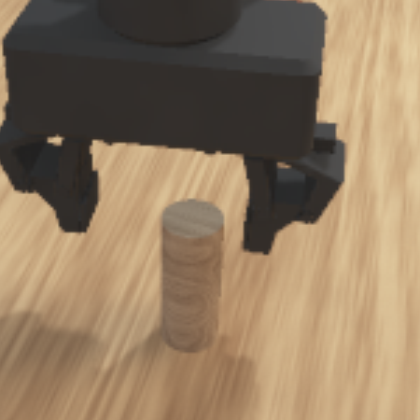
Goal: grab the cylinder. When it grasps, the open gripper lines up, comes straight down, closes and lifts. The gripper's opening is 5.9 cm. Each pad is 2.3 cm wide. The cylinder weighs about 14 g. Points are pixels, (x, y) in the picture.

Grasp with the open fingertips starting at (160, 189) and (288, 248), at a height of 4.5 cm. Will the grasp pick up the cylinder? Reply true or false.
false
